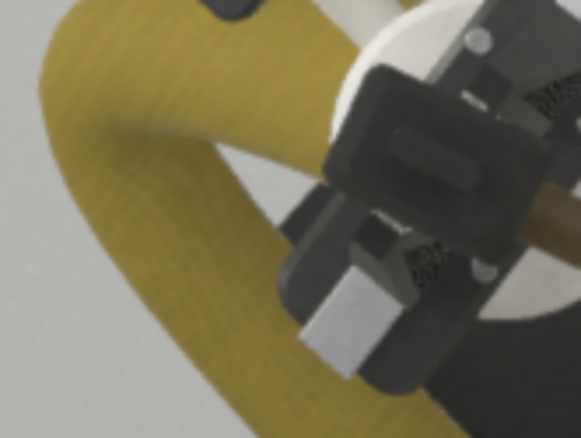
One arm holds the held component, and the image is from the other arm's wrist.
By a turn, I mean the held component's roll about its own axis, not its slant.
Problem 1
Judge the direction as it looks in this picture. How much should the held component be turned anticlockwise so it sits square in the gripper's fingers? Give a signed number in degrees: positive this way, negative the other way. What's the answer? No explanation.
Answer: -13

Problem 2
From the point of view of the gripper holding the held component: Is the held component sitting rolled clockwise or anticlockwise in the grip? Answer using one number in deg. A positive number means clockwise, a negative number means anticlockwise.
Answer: 13
